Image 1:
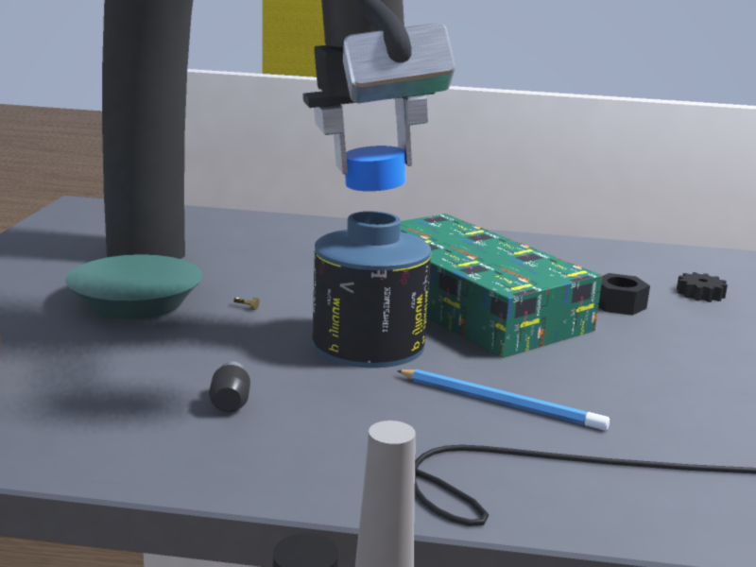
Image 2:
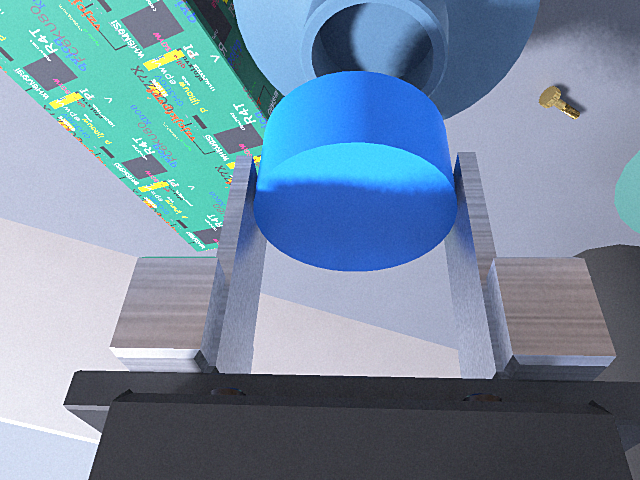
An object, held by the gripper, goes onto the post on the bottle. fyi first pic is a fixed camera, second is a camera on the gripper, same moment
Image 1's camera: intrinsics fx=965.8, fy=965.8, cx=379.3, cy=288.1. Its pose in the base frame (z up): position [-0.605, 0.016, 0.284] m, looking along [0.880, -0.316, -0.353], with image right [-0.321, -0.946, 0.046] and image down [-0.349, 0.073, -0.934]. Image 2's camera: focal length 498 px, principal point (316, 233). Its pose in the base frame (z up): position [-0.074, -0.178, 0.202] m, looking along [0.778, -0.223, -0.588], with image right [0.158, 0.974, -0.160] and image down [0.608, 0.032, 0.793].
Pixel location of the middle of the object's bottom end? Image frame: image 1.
(375, 182)

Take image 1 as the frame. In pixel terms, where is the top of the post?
(374, 218)

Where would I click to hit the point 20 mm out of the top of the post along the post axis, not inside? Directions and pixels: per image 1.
(375, 190)

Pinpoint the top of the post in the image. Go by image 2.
(371, 61)

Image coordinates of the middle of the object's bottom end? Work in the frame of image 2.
(354, 147)

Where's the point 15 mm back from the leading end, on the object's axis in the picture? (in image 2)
(353, 196)

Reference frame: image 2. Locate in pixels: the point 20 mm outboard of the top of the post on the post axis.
(362, 114)

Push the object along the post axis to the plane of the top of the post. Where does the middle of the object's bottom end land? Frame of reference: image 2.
(364, 85)

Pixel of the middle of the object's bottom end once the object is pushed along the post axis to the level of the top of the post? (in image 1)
(374, 215)

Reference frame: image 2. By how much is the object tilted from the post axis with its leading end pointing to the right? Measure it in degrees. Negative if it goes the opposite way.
-6

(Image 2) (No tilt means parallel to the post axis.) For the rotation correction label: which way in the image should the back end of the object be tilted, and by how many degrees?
Left, 6°

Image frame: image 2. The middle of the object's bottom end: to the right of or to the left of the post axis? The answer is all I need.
left

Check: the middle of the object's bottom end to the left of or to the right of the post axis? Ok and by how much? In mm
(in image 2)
1 mm left

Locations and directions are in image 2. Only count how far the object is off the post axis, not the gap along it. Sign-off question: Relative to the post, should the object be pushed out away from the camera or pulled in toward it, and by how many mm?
In toward the camera, 7 mm

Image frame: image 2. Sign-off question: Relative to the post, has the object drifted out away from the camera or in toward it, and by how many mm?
Out away from the camera, 7 mm
